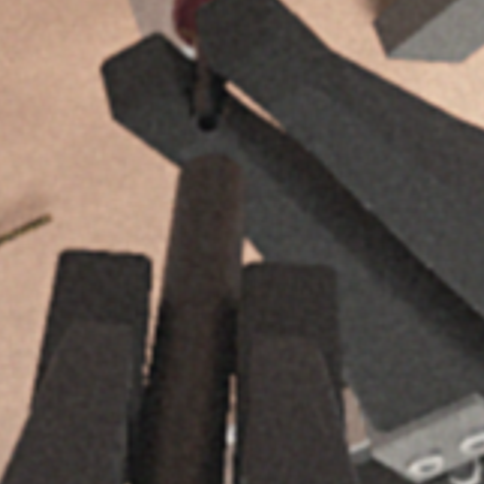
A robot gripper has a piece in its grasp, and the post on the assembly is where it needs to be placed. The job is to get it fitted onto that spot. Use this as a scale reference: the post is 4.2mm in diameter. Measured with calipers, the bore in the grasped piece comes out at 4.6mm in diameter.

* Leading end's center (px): (212, 183)
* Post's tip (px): (207, 124)
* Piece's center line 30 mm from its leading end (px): (188, 388)
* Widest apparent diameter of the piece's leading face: 73 px
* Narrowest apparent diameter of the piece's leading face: 62 px
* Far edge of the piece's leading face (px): (211, 213)
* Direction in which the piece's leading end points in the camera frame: [0.08, -0.40, 0.91]
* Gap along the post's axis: 8.1 mm
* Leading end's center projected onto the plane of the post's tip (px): (215, 138)

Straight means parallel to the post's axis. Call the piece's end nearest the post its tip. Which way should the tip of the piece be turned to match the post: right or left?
Left

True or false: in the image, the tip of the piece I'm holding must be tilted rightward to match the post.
False

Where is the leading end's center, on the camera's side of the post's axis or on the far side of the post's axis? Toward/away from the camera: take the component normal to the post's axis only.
Far side

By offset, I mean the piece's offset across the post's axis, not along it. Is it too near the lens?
No
